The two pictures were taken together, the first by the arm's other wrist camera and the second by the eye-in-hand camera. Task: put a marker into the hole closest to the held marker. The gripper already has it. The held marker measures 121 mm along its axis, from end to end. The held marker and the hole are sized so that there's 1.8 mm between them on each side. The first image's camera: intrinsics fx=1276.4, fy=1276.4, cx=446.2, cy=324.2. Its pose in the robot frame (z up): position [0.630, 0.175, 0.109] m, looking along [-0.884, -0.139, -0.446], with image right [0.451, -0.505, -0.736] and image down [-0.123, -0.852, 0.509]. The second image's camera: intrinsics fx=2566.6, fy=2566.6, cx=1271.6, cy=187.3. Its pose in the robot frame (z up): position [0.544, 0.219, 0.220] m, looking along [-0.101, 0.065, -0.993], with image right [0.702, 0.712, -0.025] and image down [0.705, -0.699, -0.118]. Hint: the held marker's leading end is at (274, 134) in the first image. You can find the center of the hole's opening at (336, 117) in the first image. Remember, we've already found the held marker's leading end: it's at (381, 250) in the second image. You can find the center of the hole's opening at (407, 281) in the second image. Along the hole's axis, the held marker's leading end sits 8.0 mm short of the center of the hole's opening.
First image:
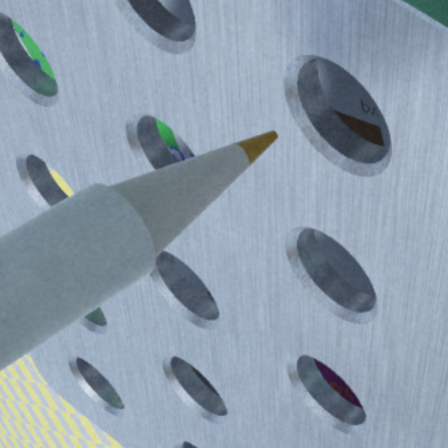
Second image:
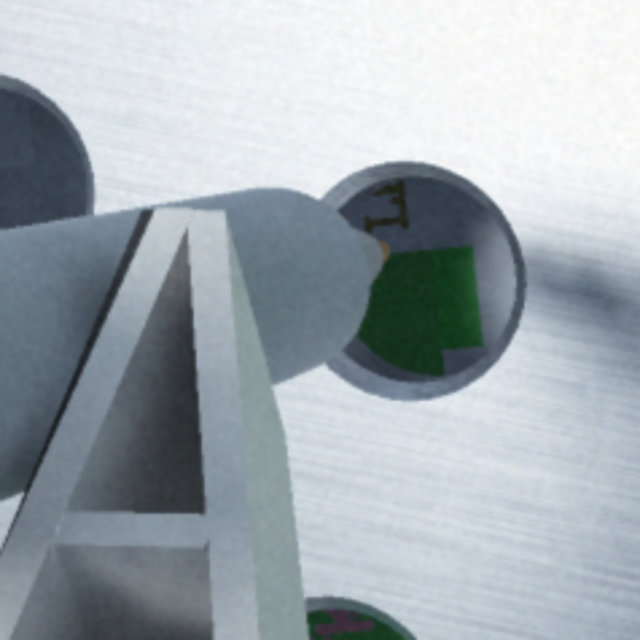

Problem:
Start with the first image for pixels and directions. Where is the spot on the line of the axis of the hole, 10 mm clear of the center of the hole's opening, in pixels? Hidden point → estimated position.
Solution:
(283, 161)
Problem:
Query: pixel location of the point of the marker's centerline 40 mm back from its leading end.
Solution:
(7, 298)
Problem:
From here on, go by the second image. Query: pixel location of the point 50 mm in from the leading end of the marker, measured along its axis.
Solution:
(118, 327)
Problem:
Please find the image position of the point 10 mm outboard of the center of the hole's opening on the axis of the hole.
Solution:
(350, 294)
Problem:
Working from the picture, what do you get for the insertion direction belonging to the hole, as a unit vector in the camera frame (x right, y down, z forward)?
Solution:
[0.06, -0.06, 1.00]
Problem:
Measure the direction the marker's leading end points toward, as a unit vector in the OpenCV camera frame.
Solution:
[-0.08, -0.05, 1.00]
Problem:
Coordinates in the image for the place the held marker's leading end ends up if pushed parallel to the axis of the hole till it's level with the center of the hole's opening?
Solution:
(426, 241)
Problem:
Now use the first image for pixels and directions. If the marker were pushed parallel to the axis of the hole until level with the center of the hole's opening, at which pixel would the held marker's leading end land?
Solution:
(317, 100)
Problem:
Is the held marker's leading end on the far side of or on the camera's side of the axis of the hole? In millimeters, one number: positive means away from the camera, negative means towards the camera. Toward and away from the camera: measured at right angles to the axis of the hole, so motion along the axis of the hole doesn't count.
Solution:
+0.9
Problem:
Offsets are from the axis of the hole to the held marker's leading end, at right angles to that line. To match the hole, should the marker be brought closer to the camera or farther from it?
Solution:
Closer
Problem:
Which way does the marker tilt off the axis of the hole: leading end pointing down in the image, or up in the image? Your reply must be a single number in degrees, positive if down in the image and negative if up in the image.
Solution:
+6
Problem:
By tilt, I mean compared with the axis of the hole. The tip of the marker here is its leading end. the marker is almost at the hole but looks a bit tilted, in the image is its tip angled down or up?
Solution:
its tip is angled down.
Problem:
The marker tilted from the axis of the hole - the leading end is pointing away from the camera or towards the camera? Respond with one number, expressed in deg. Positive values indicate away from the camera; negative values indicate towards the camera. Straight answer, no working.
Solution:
+6
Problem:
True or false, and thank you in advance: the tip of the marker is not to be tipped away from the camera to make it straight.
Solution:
True
